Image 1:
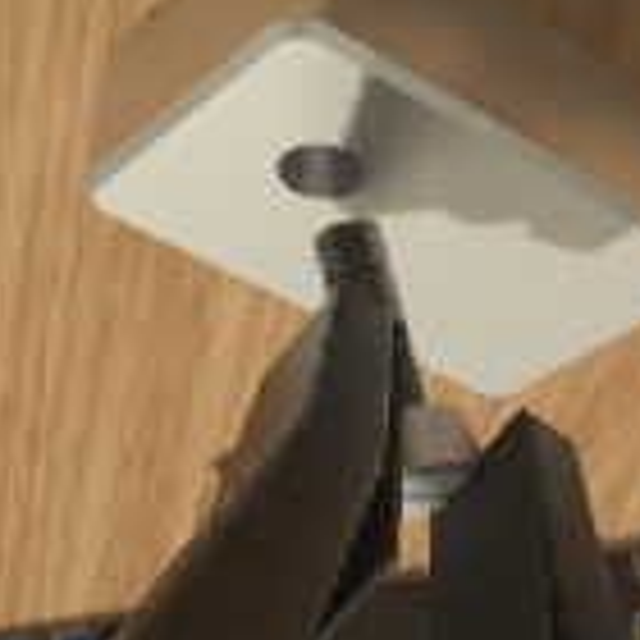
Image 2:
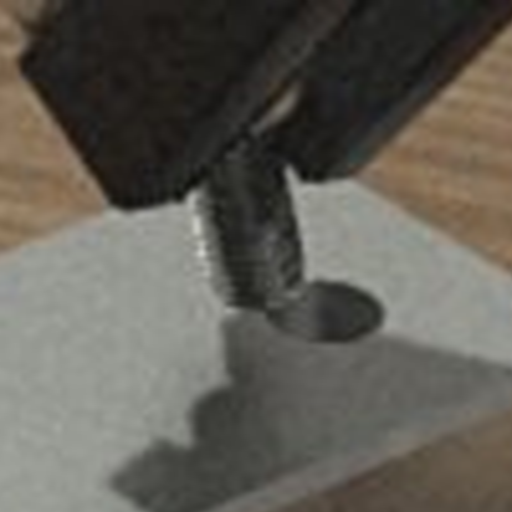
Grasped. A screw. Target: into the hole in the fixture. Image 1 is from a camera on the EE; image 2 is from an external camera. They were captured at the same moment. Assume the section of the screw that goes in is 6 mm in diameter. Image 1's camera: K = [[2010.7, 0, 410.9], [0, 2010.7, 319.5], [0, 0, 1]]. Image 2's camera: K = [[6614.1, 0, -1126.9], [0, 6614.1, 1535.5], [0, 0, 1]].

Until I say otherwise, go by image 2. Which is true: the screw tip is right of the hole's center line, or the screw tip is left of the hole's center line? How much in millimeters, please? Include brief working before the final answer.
Tip at [258, 278], hole at [324, 311]
Gap along the axis ≈ 3.0 mm
Pushed straight in, it lands at [253, 321]
Its miss has a component of 69.4 px left
Scale that way ≈ 16.52 px/mm
Offset = 69.4 / 16.52 = 4.2 mm
=> Left, 4.2 mm

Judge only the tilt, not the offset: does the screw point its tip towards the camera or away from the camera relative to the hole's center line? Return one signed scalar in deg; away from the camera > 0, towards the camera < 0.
+17

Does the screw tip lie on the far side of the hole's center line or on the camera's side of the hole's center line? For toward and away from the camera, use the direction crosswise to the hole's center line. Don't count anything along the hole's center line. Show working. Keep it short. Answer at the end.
Image 2: tip at [258, 278], hole at [324, 311]
Image 1: tip at [345, 233], hole at [321, 172]
Let g be the gap along the axis, d the offset away from image 2's camera, and s the offset to the right in image 2
s ≈ -4.2 mm
In image 2 it looks 1.7 mm out along the axis: 0.85 g + 0.52 d = 1.7
In image 1 it looks 2.5 mm across the axis (right is positive): -0.98 d - 0.19 s = 2.5
Solving: g = 3.1 mm, d = -1.7 mm
=> Camera's side
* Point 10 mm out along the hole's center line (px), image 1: [310, 275]
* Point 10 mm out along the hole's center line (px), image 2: [341, 168]
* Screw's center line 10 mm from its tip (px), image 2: [234, 165]
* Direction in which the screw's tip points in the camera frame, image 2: [0.31, 0.53, 0.79]
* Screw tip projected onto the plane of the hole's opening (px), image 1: [348, 202]

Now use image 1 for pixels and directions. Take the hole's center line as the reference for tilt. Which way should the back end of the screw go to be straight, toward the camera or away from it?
Toward the camera, by 10°.

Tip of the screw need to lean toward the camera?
No
